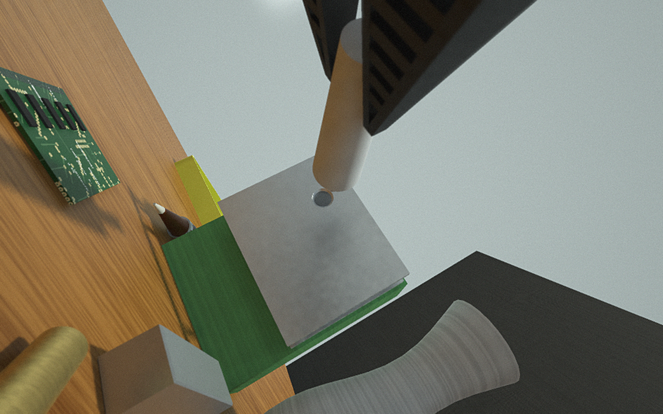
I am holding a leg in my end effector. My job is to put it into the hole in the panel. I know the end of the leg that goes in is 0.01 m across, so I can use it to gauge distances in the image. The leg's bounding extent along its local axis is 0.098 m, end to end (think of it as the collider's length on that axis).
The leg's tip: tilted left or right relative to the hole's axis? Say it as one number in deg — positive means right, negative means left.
-6
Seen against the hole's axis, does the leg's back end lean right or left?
Right
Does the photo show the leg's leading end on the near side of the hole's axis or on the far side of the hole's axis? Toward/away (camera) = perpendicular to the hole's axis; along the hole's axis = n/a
Near side
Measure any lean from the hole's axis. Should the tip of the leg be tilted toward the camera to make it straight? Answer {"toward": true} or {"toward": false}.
{"toward": true}
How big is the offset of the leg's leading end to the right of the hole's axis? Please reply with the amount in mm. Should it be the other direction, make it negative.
6.0
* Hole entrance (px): (322, 197)
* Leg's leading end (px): (333, 183)
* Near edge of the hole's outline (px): (322, 205)
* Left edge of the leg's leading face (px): (323, 183)
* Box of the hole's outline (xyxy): [313, 190, 331, 205]
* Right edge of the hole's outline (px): (331, 197)
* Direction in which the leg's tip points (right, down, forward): [-0.10, 0.33, 0.94]
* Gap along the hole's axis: 28.2 mm
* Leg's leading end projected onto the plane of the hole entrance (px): (332, 206)
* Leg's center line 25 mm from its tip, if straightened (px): (333, 157)
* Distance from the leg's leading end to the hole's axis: 8.2 mm
